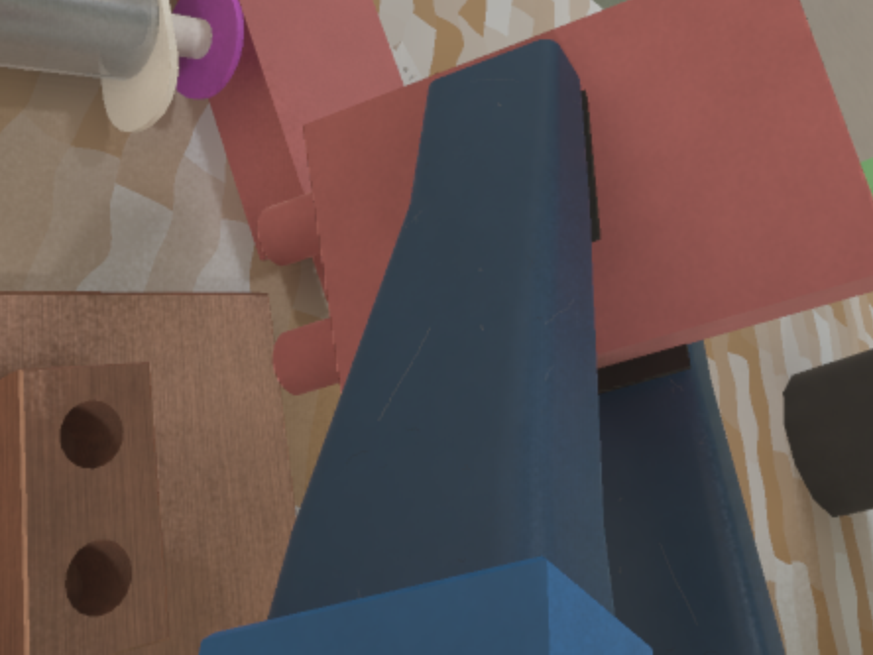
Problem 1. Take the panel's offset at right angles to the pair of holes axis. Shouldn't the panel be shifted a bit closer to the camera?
Yes

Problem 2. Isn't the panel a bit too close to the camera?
No

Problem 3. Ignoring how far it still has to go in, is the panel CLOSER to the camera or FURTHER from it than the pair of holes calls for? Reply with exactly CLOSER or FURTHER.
FURTHER

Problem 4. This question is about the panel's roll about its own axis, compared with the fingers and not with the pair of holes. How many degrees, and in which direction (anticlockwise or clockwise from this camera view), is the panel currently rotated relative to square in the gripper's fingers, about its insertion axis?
28°, anticlockwise

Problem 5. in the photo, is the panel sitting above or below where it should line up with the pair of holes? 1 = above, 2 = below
1

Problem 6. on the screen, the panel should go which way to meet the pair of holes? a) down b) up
a

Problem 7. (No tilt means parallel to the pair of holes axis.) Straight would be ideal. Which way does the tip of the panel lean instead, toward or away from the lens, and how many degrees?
Toward the lens, 16°

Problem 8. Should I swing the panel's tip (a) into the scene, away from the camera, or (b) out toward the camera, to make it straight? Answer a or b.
a

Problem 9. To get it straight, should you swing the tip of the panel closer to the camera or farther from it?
farther
